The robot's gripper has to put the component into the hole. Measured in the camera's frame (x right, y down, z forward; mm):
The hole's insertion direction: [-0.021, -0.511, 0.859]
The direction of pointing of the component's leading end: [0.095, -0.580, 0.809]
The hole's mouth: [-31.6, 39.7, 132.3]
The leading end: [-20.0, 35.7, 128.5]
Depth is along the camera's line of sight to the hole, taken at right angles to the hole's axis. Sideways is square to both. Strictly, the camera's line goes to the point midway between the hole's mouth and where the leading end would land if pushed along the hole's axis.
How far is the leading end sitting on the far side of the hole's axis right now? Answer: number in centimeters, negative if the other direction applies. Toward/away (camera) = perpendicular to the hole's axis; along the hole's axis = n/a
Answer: -0.80

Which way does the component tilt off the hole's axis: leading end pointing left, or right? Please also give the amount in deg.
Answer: right, 5°

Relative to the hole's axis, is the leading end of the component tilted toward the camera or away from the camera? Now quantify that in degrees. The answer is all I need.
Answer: toward, 6°

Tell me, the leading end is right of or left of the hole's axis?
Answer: right
